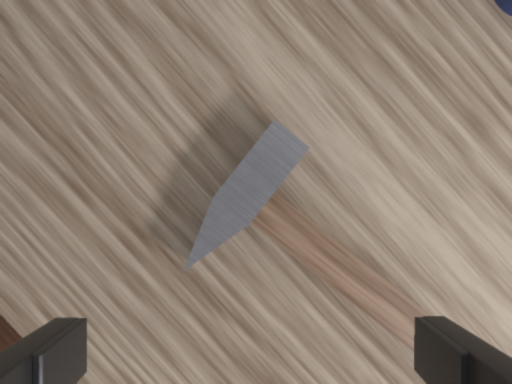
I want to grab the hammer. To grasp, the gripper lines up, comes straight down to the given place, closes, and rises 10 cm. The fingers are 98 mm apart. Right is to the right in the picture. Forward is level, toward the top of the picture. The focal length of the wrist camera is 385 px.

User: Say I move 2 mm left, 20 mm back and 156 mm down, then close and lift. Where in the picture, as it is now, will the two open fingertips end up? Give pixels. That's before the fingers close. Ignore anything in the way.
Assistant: (179, 281) and (318, 281)

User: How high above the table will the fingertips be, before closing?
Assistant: 15 mm

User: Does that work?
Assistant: No.

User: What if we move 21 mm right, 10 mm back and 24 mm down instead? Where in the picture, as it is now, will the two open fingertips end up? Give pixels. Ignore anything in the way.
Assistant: (173, 342) and (441, 341)
